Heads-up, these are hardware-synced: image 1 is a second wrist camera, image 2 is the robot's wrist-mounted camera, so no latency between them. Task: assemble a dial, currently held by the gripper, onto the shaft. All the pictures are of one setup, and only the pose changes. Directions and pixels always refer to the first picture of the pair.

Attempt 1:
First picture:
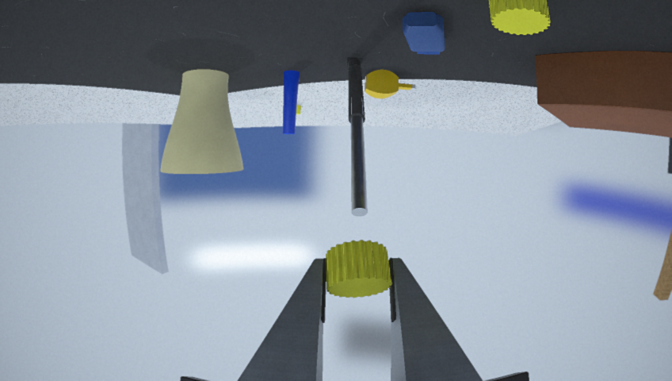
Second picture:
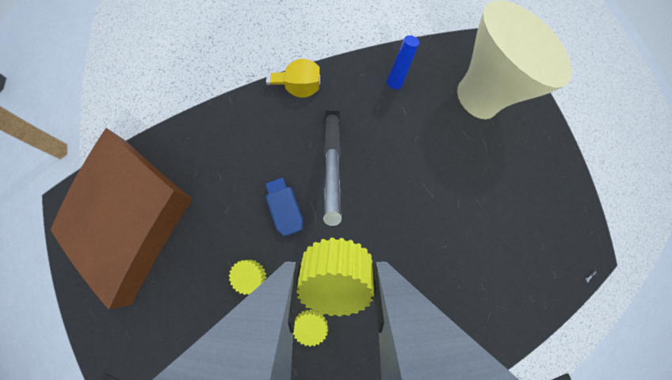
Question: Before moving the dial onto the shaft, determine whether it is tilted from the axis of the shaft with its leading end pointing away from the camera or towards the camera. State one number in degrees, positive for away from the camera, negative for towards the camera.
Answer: 2
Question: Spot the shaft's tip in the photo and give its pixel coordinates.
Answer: [359, 212]
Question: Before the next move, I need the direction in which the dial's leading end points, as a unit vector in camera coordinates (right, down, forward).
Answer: [-0.04, -0.79, 0.61]
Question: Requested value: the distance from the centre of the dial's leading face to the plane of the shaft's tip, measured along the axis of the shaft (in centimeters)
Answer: 2.10 cm

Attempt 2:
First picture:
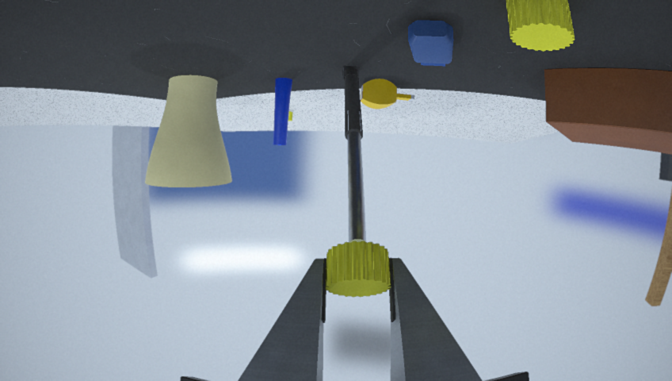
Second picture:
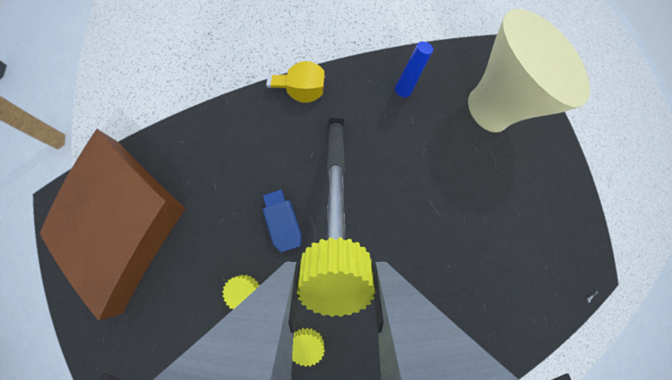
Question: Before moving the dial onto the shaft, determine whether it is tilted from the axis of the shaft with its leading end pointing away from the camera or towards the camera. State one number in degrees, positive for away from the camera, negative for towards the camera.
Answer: 0
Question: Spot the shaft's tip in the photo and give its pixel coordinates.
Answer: [357, 243]
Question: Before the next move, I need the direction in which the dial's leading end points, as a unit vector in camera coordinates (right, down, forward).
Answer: [0.02, -0.81, 0.59]
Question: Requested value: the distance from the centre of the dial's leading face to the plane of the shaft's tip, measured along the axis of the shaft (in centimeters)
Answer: 0.48 cm

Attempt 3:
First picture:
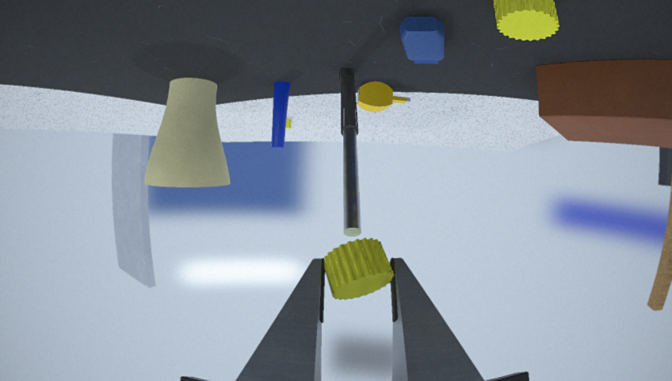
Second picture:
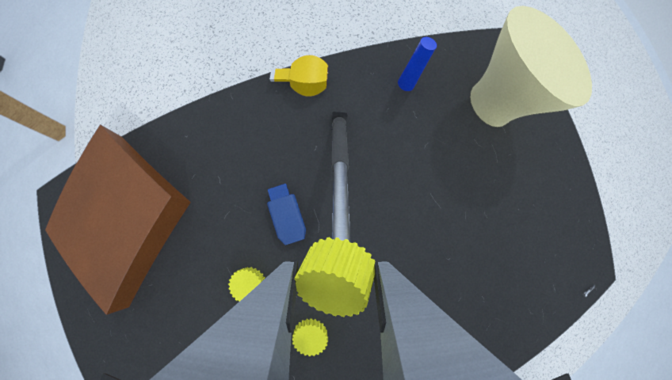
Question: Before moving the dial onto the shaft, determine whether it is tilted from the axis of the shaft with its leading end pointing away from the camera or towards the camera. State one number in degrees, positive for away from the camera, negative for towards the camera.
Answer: -1
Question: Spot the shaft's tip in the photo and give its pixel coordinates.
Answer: [352, 232]
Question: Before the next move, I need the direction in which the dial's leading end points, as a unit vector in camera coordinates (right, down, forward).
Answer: [-0.27, -0.75, 0.60]
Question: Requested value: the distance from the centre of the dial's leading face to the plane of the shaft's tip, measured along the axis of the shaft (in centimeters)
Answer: 0.84 cm

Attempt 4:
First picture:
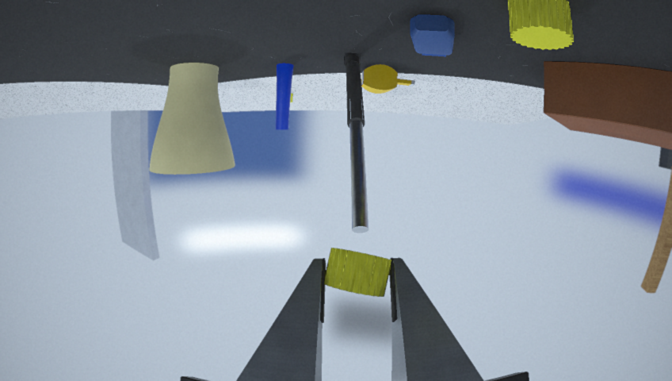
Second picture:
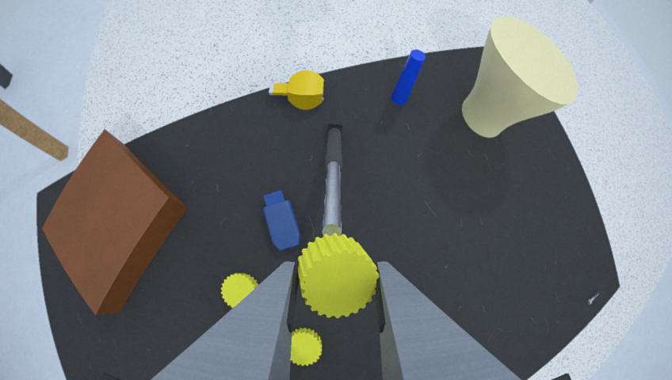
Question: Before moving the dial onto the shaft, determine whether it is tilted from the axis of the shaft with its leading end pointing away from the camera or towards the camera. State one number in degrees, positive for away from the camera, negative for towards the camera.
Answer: -15
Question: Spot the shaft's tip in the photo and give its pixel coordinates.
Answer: [360, 229]
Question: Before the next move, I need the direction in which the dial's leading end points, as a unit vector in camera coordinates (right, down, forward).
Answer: [0.22, -0.94, 0.25]
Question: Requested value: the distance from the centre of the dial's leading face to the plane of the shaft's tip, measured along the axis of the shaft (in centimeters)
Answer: 1.27 cm

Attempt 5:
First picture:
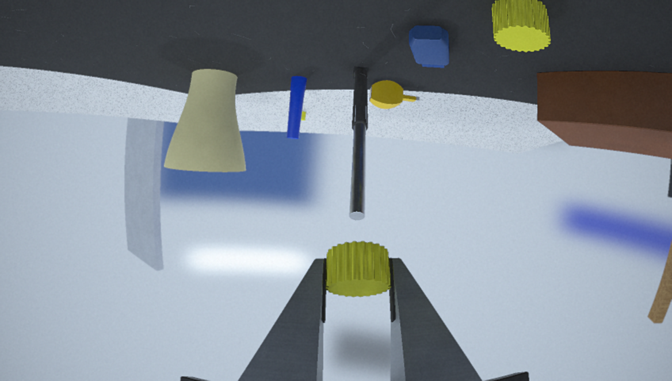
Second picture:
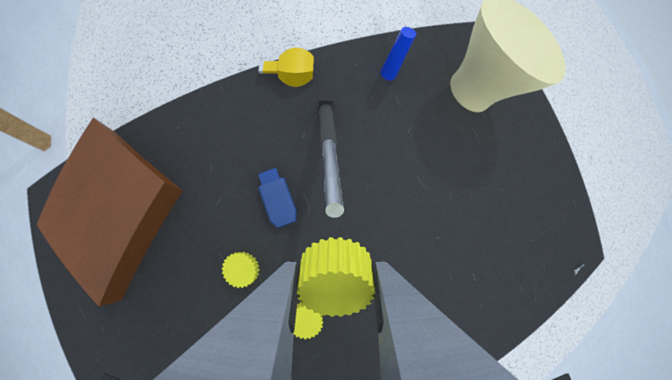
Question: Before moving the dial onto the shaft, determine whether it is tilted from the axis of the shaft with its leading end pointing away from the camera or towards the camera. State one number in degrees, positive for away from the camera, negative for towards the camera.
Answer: -1
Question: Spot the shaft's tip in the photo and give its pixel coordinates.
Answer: [357, 216]
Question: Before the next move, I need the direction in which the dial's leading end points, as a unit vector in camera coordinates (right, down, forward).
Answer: [0.02, -0.81, 0.59]
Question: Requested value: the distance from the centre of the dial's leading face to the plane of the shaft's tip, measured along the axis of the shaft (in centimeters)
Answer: 2.16 cm
